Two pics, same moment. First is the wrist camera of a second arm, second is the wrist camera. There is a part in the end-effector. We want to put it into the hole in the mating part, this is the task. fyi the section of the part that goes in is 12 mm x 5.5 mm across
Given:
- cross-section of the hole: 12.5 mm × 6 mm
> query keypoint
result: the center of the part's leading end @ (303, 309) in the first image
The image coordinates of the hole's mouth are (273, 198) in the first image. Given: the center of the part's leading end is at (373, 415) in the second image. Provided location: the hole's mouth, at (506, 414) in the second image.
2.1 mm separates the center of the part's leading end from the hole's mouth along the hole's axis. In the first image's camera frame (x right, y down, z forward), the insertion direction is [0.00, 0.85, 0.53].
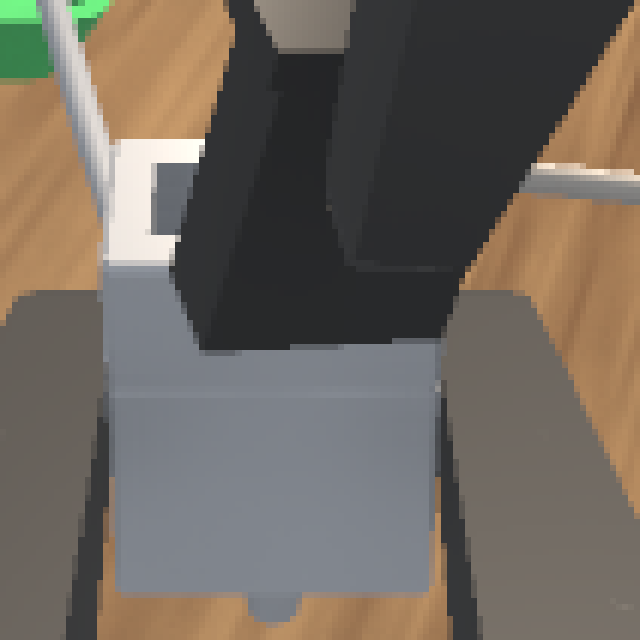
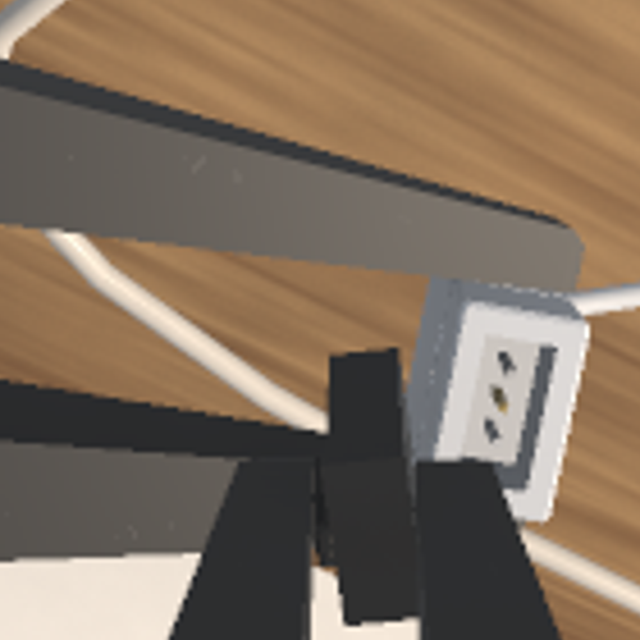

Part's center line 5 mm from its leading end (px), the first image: (329, 229)
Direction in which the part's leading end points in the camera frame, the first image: [-0.23, 0.82, 0.52]
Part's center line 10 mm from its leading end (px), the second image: (373, 484)
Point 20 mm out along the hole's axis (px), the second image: (543, 499)
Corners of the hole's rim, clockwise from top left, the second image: (486, 334), (557, 347), (526, 492), (455, 480)
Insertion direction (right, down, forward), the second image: [-0.05, -0.14, 0.99]
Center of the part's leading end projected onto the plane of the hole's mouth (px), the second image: (372, 407)
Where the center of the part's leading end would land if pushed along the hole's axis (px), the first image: (303, 343)
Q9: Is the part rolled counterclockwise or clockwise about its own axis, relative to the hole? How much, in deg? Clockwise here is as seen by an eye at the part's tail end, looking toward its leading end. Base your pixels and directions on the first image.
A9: 19° counterclockwise
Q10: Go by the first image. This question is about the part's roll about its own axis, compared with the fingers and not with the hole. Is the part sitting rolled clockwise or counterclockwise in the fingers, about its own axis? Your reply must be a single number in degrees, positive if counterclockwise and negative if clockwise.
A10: 7
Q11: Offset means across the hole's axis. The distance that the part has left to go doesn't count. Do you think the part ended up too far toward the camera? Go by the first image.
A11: Yes
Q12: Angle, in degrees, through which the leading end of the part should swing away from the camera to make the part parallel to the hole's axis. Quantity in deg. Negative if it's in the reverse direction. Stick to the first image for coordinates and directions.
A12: 0
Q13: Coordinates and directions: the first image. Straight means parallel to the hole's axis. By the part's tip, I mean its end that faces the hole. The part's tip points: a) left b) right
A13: a
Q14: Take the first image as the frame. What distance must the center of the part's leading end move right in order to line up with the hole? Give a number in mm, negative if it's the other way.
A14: -1.5
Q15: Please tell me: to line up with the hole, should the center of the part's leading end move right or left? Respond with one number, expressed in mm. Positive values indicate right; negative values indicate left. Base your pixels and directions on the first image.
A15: -1.5
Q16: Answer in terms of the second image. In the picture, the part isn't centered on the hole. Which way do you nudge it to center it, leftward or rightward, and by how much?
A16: Rightward, 10.3 mm
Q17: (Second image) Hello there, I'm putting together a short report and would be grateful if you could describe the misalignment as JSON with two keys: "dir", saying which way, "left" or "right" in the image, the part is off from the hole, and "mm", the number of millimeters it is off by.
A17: {"dir": "left", "mm": 10.3}
